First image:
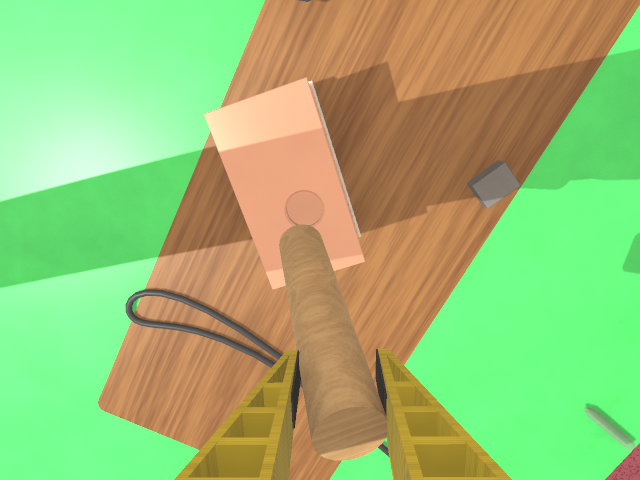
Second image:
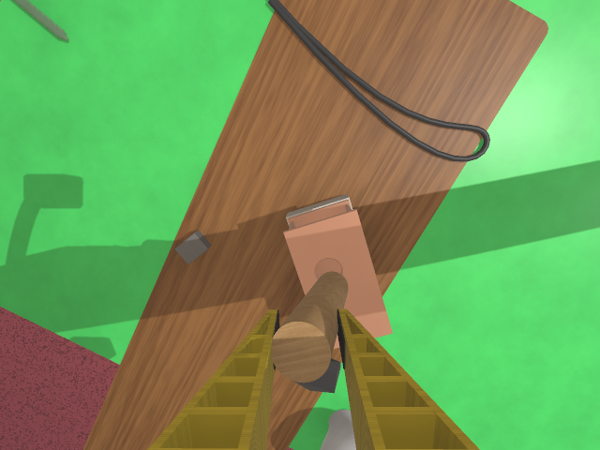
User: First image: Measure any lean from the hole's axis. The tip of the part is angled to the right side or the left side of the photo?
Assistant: It is angled to the left side.
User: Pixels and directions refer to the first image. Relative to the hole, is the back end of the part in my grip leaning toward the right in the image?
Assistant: Yes
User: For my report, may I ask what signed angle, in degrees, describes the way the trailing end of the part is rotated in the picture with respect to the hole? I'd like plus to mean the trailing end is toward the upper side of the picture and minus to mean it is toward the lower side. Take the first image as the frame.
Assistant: -11°
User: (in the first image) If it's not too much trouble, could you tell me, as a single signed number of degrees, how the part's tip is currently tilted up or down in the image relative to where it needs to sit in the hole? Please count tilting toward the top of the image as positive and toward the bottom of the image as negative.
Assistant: +11°
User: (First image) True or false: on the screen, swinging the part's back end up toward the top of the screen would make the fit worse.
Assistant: False
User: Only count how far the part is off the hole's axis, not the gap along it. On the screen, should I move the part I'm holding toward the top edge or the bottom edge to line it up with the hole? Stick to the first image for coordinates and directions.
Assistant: top
